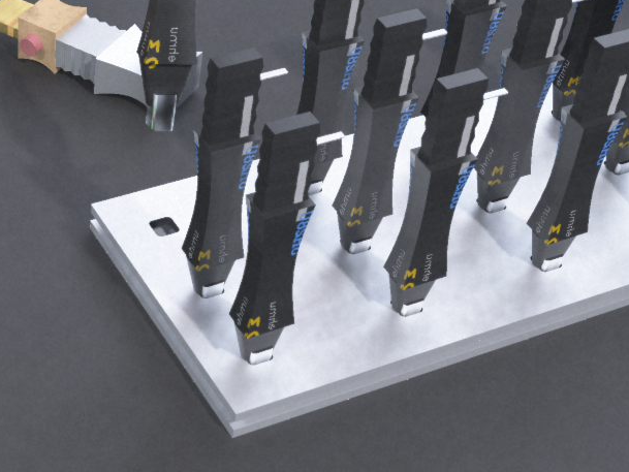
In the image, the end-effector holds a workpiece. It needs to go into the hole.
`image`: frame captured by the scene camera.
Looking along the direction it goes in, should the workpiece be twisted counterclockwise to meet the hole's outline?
Yes.
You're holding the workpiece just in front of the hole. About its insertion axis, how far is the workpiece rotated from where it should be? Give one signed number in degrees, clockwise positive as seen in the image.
+13.1°
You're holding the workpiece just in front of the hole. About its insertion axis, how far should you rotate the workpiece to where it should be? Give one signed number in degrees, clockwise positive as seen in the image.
-13.1°
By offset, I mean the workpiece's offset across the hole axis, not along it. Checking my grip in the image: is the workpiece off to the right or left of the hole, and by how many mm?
Left, 3.0 mm
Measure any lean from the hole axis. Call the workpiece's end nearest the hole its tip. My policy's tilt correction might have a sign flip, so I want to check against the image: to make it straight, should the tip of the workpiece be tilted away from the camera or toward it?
The tip should be tilted away from the camera.
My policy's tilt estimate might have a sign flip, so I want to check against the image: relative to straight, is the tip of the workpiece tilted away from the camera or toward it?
The tip is tilted toward the camera.
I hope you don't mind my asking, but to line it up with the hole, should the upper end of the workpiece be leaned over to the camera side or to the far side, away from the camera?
Camera side
